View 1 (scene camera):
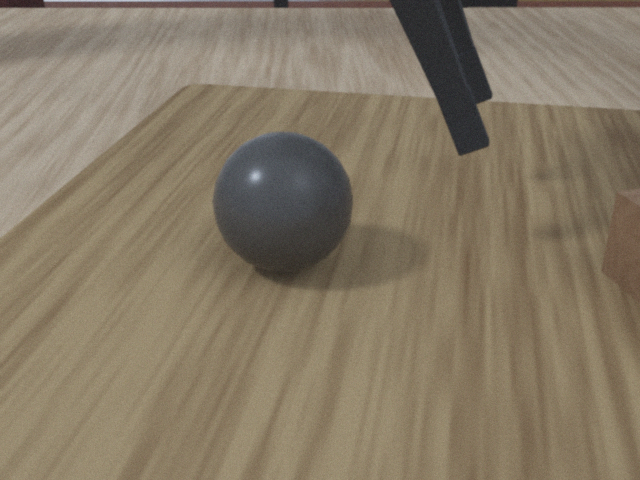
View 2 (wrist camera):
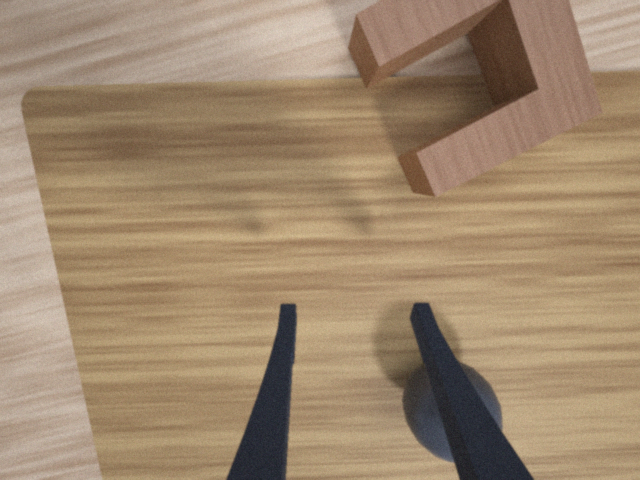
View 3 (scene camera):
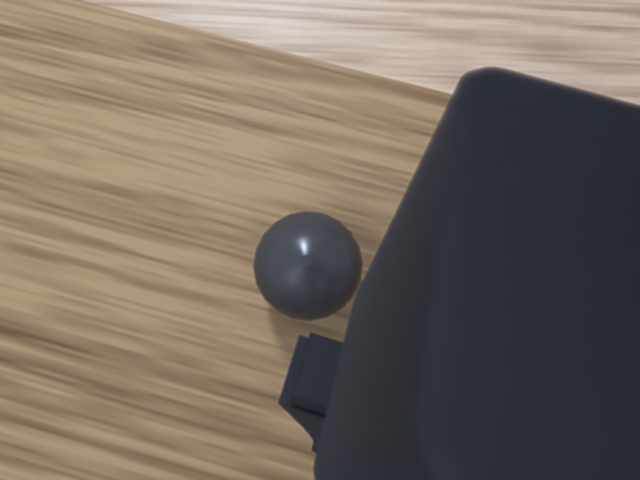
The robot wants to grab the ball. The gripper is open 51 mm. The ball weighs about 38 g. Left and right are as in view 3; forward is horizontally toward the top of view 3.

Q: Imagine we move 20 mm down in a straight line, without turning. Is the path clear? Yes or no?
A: Yes
